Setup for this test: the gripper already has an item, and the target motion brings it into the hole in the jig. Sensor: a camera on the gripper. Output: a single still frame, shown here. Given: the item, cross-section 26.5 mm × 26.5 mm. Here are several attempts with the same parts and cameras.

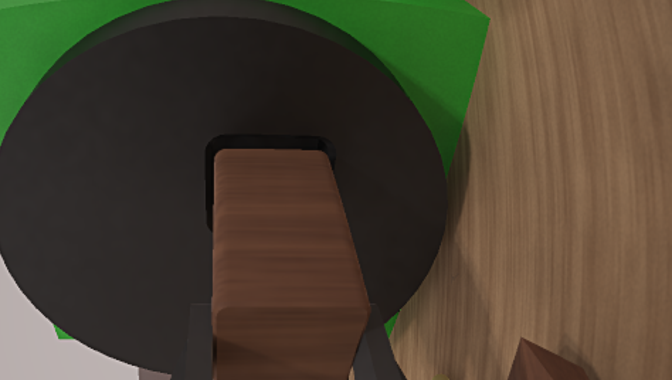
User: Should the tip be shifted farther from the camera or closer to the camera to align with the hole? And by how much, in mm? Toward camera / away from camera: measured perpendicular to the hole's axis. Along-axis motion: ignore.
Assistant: 0.0 mm
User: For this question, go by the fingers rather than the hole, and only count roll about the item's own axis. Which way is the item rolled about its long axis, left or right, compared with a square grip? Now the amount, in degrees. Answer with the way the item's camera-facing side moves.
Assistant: 0 deg

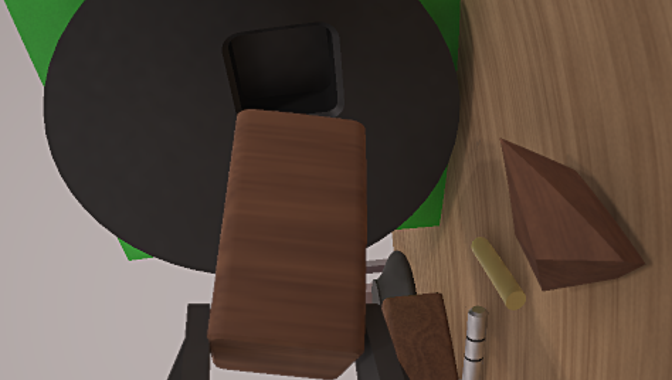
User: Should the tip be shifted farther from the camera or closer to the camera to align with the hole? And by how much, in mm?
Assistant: 0.2 mm closer
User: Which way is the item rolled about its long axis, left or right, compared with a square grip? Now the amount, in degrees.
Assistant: 2 deg left

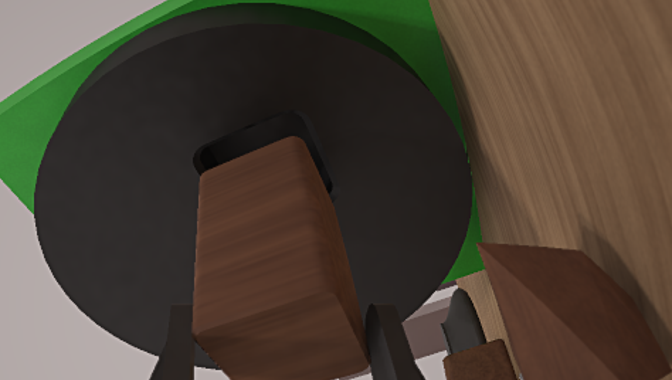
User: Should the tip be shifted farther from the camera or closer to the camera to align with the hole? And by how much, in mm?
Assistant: 0.4 mm closer
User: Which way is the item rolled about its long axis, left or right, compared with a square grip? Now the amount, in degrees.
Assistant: 27 deg left

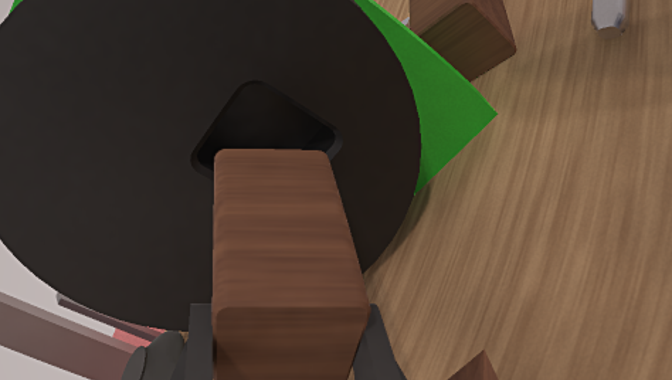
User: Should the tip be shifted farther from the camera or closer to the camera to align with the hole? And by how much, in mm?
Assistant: 5.5 mm closer
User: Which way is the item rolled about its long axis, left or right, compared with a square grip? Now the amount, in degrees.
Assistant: 0 deg
